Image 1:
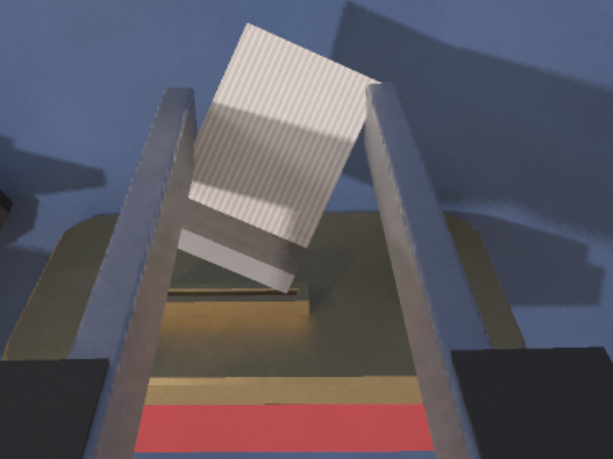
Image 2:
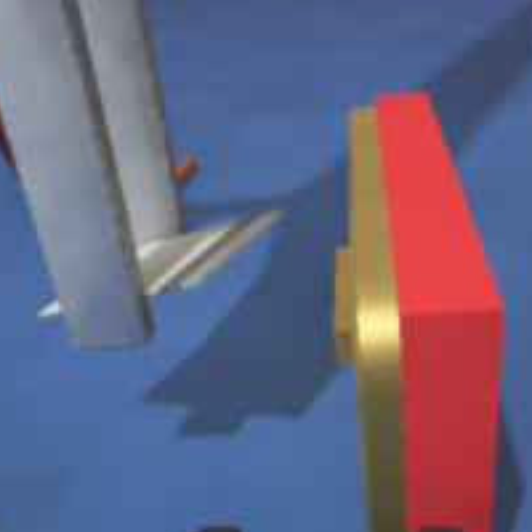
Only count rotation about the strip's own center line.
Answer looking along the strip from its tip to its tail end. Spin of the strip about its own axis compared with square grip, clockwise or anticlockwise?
clockwise

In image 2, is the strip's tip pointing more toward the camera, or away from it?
toward

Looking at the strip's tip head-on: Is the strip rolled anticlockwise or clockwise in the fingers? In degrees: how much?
clockwise, 5°

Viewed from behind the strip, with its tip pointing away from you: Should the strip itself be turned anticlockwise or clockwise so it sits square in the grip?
clockwise

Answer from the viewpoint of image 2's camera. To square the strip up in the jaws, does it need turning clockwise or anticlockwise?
anticlockwise
